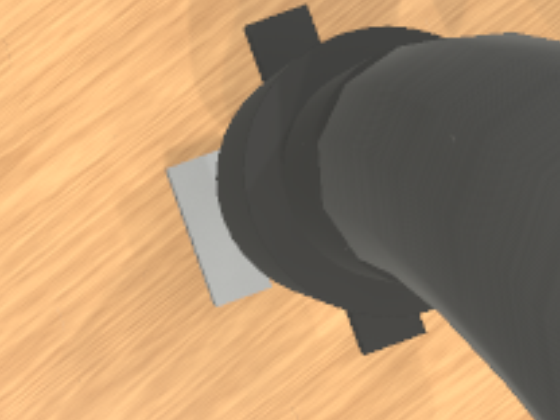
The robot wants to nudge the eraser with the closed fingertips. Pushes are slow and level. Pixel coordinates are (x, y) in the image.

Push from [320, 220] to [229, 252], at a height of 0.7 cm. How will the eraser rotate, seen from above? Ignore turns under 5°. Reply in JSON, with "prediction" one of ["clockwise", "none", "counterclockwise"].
{"prediction": "clockwise"}
